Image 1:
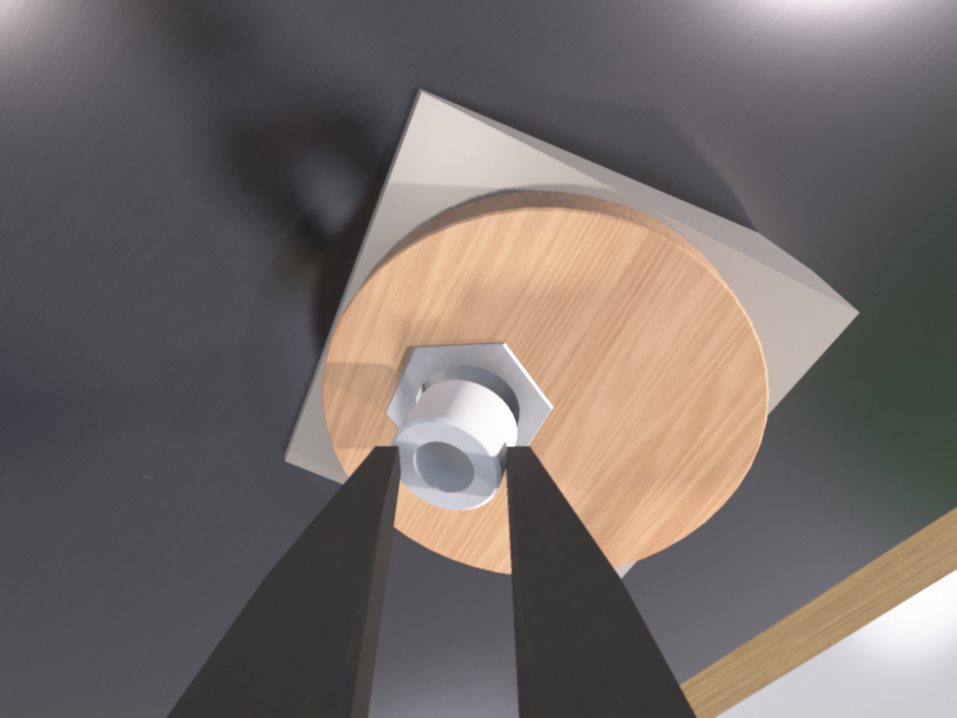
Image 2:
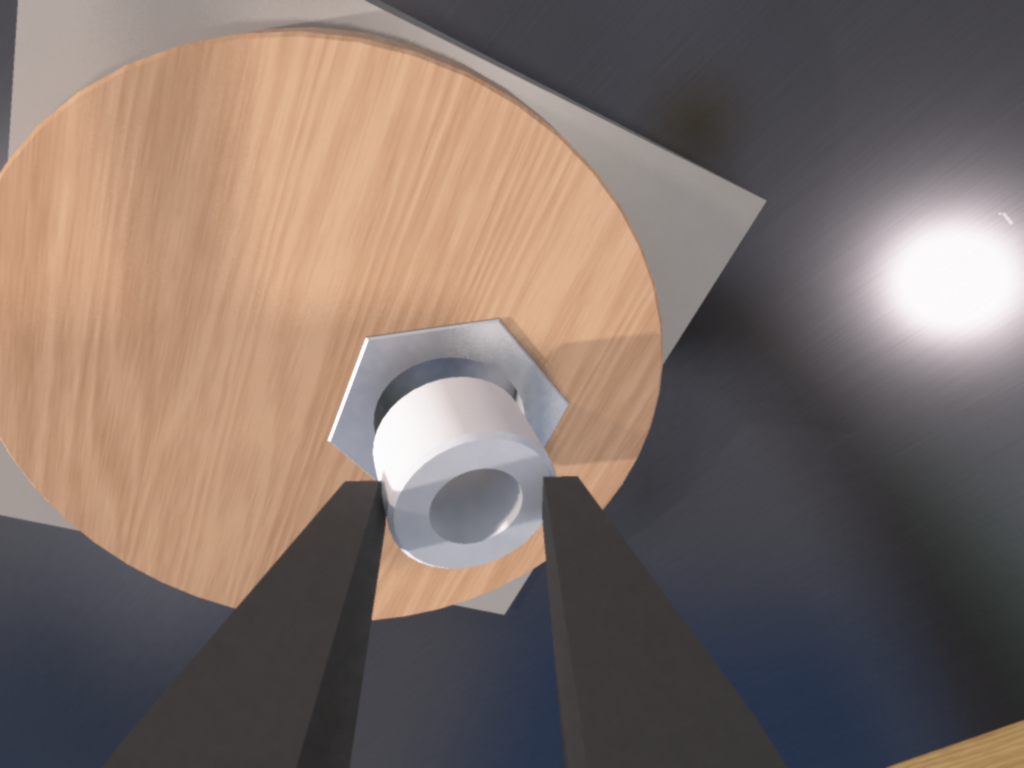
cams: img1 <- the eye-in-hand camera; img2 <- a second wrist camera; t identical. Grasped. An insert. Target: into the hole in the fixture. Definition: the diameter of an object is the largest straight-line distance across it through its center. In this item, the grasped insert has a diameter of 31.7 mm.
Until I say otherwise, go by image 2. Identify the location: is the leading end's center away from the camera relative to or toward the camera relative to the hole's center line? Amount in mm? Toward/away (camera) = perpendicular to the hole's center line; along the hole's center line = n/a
Toward, 0.1 mm
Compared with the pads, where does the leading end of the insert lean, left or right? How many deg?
Left, 16°
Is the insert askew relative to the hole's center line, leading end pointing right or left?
Left
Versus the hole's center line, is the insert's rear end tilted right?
Yes
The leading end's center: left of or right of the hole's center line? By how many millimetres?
0.0 mm
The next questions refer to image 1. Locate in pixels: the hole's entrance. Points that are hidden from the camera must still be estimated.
x=467, y=411
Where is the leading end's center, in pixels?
x=464, y=425
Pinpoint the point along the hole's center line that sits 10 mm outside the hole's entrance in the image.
x=463, y=430
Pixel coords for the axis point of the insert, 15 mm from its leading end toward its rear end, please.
x=449, y=456
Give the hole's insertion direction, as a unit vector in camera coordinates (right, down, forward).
[0.09, -0.49, 0.87]
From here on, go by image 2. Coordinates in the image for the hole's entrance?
x=450, y=423
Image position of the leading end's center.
x=451, y=444
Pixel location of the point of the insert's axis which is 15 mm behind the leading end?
x=470, y=490
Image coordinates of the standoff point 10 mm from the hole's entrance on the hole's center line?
x=452, y=451
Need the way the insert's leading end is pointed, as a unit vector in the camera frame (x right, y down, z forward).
[-0.30, -0.50, 0.81]
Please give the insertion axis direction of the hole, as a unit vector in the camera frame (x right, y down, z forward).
[-0.12, -0.52, 0.84]
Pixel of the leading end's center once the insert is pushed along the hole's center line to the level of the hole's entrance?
x=450, y=422
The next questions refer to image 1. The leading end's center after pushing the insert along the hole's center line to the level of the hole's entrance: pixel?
x=467, y=411
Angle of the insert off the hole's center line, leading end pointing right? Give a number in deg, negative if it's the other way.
+10
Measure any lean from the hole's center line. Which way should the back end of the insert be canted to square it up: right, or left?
It should be canted right.
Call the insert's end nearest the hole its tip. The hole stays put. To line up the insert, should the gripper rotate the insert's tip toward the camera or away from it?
Rotate the tip 2° away from the camera.
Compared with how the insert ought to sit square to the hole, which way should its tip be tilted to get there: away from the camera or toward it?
Away from the camera
